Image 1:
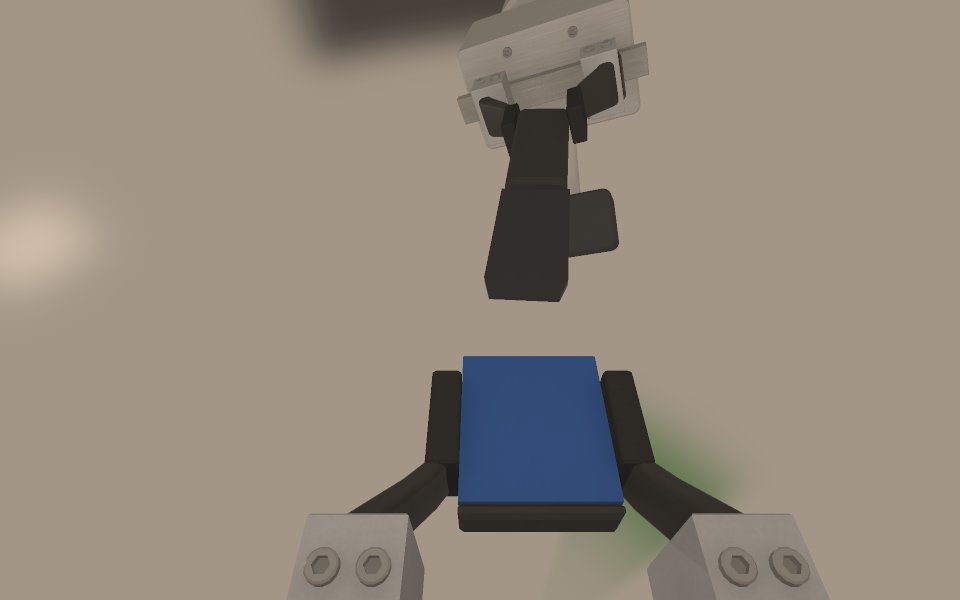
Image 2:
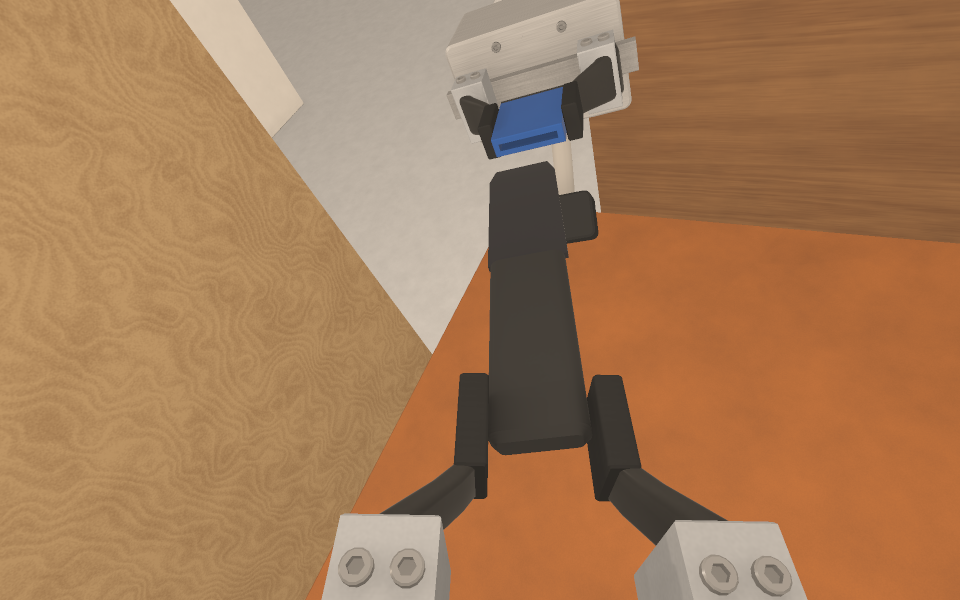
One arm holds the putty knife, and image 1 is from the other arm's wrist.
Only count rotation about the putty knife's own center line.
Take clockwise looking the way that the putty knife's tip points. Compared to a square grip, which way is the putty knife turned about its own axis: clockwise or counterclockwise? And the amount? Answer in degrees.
14.6° counterclockwise
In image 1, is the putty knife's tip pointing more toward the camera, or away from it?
toward
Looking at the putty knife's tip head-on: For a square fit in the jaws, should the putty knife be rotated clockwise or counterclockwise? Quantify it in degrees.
14.6° counterclockwise
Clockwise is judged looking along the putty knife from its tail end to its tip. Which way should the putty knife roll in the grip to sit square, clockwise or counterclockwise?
clockwise
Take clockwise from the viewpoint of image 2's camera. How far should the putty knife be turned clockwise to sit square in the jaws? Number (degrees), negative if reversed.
14.6
